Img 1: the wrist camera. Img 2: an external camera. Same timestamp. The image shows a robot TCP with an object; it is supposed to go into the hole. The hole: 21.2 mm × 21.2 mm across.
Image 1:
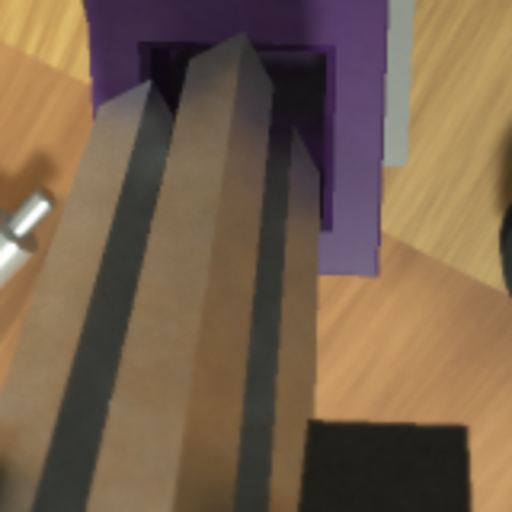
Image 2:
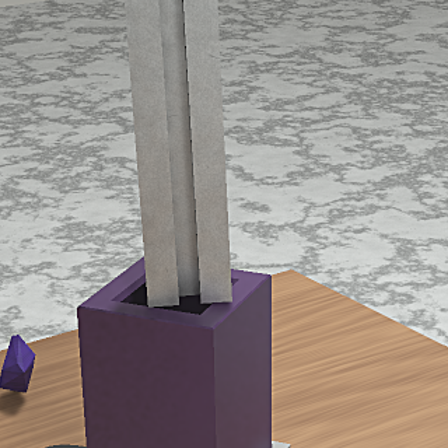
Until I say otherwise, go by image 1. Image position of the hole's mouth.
[238, 139]

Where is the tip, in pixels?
[210, 141]

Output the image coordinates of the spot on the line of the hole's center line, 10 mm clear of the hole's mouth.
[231, 169]

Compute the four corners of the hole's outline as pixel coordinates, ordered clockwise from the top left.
[148, 51], [325, 55], [323, 223], [155, 218]

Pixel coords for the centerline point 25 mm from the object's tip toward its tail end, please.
[197, 220]

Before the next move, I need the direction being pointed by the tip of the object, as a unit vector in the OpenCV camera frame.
[0.03, -0.55, 0.84]

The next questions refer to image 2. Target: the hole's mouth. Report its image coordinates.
[176, 289]

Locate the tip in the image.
[188, 288]

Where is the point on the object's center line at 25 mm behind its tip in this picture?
[181, 190]

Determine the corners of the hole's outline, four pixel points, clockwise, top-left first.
[117, 299], [156, 268], [233, 280], [197, 312]

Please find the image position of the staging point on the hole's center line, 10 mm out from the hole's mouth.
[174, 251]

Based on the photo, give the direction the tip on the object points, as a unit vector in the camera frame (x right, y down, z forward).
[0.04, 0.89, 0.45]

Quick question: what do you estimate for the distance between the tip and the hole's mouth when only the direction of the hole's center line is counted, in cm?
0.07

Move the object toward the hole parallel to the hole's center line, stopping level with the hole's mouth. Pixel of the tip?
[188, 291]

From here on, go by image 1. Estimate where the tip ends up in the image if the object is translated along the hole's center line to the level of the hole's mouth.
[211, 139]

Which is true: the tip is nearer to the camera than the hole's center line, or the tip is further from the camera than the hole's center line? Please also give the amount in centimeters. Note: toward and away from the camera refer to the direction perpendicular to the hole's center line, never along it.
0.08 cm further

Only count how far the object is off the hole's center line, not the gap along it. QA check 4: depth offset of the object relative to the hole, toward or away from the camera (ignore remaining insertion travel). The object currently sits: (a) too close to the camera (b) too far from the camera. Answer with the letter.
b

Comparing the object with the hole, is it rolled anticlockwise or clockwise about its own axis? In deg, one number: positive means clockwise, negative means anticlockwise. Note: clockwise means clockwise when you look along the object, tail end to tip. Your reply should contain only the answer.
-28

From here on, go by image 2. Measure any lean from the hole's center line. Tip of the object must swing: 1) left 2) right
1

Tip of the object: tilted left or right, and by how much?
Right by 2°
